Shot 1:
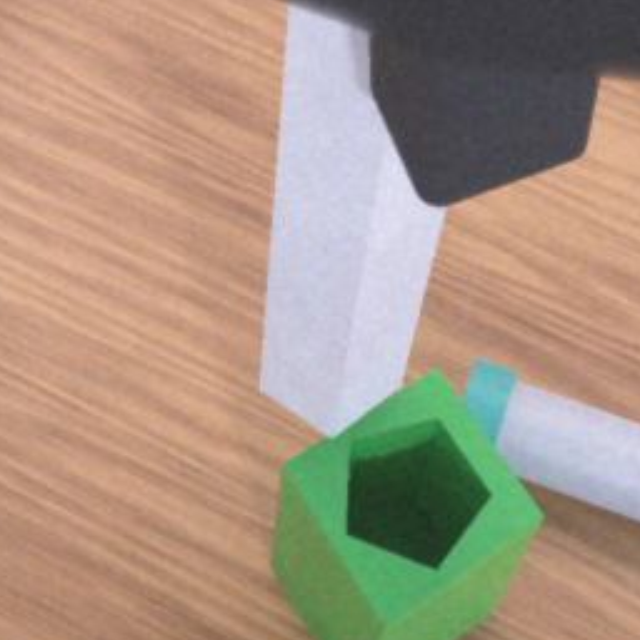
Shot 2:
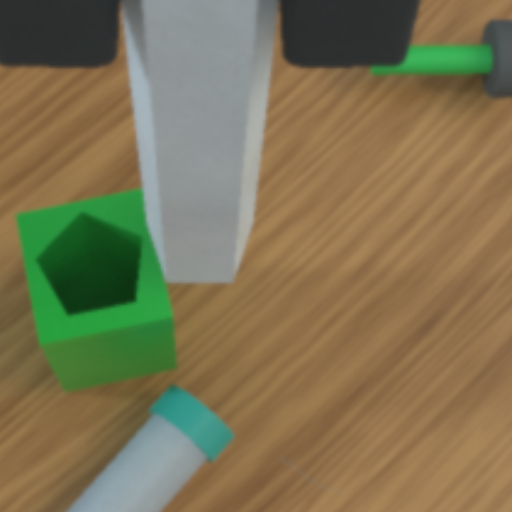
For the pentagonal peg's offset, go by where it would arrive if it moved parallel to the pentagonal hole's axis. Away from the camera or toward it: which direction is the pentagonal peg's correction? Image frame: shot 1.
Toward the camera.

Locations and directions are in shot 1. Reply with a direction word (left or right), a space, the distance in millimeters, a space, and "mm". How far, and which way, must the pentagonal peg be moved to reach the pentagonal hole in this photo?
right 12.9 mm

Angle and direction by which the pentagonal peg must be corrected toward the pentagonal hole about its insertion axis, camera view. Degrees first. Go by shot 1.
13° counterclockwise

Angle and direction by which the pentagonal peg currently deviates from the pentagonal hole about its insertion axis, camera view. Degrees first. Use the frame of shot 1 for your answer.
13° clockwise
